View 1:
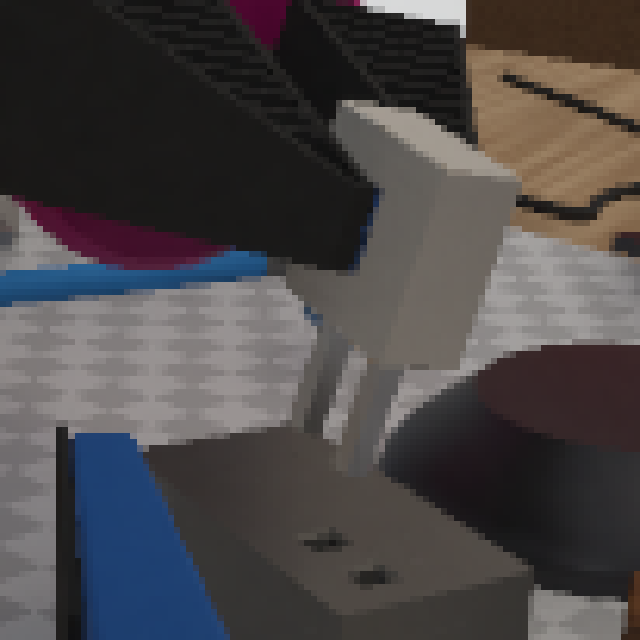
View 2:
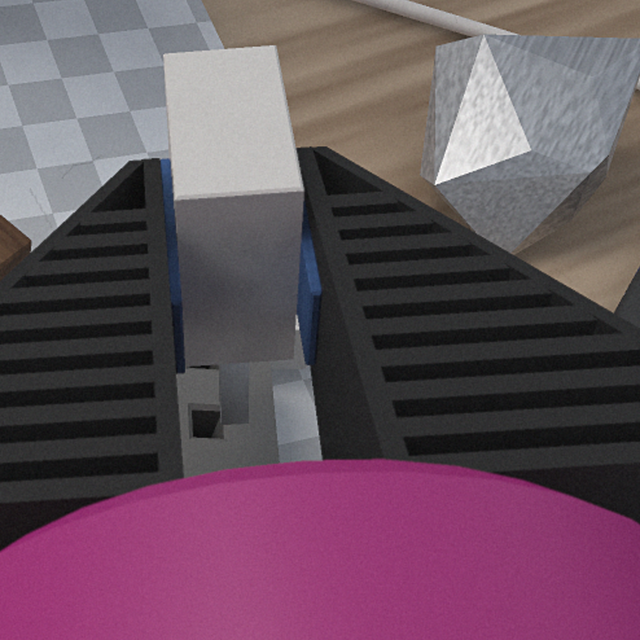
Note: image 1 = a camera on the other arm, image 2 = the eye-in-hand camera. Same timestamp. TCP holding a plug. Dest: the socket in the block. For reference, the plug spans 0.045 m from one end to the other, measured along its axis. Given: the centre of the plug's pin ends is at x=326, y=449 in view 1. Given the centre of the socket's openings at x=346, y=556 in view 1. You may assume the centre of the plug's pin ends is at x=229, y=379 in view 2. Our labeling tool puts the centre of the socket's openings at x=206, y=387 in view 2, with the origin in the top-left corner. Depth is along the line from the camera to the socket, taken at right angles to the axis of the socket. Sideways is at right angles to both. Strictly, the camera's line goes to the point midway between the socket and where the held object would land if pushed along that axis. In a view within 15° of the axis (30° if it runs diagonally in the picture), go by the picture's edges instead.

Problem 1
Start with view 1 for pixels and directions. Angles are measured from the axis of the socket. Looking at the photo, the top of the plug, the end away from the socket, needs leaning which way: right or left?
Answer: left
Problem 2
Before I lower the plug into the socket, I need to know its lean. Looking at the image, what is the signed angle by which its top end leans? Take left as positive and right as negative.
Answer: -14°
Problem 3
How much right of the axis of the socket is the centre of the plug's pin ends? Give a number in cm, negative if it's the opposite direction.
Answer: -0.39
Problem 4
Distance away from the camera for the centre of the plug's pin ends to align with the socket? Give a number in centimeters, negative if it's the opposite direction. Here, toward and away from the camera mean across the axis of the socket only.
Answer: -0.53
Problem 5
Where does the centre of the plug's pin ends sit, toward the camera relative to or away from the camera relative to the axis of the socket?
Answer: away
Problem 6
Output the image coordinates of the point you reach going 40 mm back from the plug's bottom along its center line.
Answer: x=418, y=174
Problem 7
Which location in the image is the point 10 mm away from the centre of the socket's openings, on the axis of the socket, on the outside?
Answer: x=352, y=488
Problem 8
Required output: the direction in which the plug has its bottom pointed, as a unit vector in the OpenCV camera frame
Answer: [-0.25, 0.94, 0.25]
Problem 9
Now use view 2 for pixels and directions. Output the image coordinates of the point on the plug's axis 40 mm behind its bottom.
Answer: x=229, y=152
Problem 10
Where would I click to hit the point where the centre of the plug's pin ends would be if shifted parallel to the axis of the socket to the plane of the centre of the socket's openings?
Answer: x=210, y=425
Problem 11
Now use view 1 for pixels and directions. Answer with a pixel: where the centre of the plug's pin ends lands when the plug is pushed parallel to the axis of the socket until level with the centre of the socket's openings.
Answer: x=319, y=539
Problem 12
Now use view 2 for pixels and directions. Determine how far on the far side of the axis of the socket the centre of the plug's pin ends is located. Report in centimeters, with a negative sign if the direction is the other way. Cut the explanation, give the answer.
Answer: -0.60
